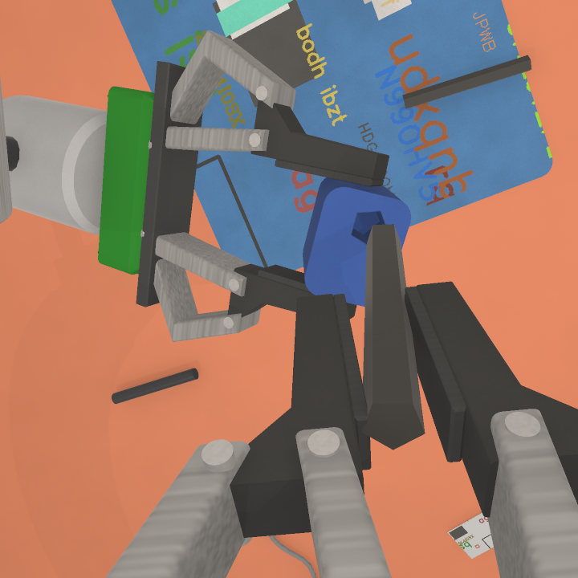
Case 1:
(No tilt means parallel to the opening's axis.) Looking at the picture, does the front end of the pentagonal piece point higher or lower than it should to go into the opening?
higher
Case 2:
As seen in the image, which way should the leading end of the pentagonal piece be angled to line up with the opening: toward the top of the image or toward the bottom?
bottom
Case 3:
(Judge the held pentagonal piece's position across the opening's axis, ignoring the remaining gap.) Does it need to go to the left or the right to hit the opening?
left
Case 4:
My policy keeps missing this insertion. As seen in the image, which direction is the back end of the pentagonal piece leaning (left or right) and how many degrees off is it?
Left, 8 degrees
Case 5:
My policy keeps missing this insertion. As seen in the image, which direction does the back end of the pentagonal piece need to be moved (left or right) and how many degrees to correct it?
Right, 8 degrees
